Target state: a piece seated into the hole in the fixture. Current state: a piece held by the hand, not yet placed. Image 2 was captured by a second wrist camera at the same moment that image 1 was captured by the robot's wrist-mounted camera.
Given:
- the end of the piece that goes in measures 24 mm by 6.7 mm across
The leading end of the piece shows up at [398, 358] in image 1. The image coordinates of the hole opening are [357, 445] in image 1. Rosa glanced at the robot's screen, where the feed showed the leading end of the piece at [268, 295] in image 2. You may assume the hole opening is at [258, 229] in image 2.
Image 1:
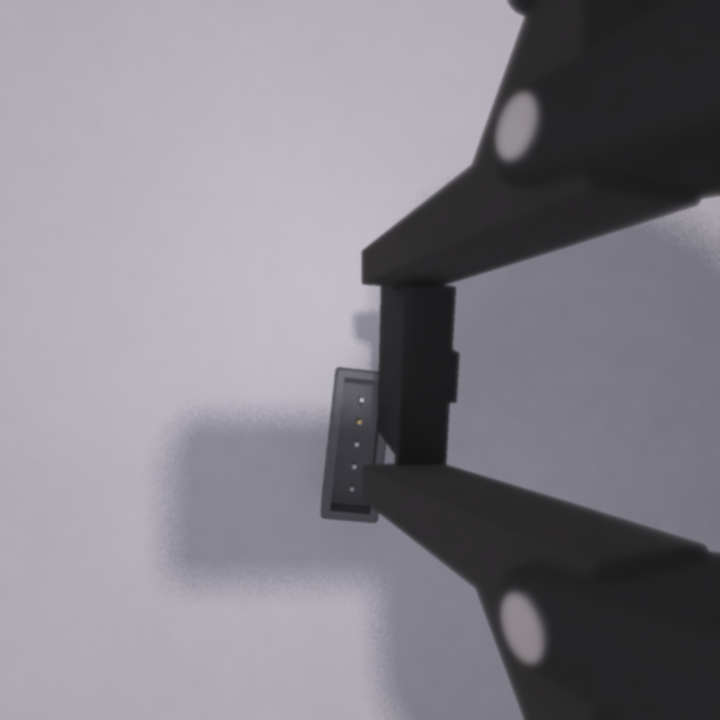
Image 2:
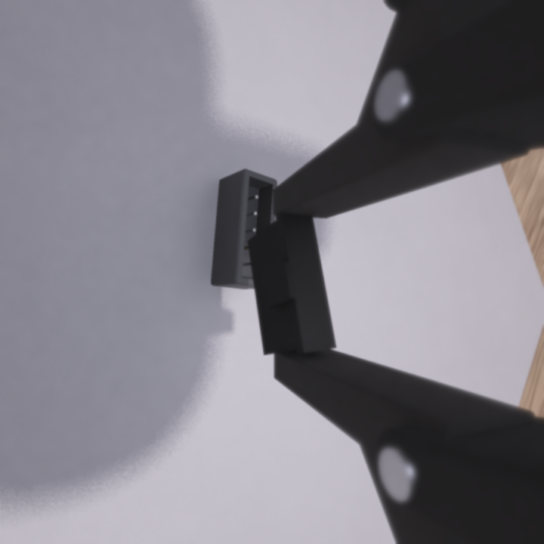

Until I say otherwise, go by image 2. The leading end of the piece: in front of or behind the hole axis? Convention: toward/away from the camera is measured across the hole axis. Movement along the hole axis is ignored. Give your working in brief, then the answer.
Leading end at [268, 295], hole at [258, 229]
Gap along the axis ≈ 11.1 mm
Pushed straight in, it lands at [238, 296]
Its miss has a component of 27.6 px toward the viewer
Scale that way ≈ 3.4 px/mm
Offset = 27.6 / 3.4 = 8.1 mm
=> In front
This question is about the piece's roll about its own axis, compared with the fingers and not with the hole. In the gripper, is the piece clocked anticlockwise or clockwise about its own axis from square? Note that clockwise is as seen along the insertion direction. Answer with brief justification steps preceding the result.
Across its leading end, its midline runs from [260, 241] to [277, 353]
Square in the fingers, that would run from [261, 241] to [275, 353]
So it's rolled about 2° anticlockwise
=> Anticlockwise
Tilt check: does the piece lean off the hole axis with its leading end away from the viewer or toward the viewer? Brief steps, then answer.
Leading end at [268, 295]
10 mm back along its center line: [294, 284]
If it were straight, that would be at [301, 295]
The difference has a component of 4.3 px toward the viewer
At about 3.87 px/mm, that's 4.3 / 3.87 = 1.1 mm
Its tail end leans asin(1.1 / 10) = 6° that way, so its leading end points away from the viewer
=> Away
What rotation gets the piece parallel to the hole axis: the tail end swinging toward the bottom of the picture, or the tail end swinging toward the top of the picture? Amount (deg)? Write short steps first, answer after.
Leading end at [268, 295]
10 mm back along its center line: [294, 284]
If it were straight, that would be at [301, 295]
The difference has a component of 11.7 px toward the top of the picture
At about 5.25 px/mm, that's 11.7 / 5.25 = 2.2 mm
Its tail end leans asin(2.2 / 10) = 13° that way, so its leading end points toward the bottom of the picture
=> 13° down
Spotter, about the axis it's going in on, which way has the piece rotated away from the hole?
Counterclockwise
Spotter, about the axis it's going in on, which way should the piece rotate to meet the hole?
Clockwise
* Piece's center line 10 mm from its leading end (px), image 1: [416, 372]
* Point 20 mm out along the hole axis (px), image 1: [365, 468]
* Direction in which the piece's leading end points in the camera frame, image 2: [-0.51, 0.26, 0.82]
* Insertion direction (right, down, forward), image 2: [-0.64, 0.05, 0.77]
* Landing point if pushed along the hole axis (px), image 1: [390, 358]
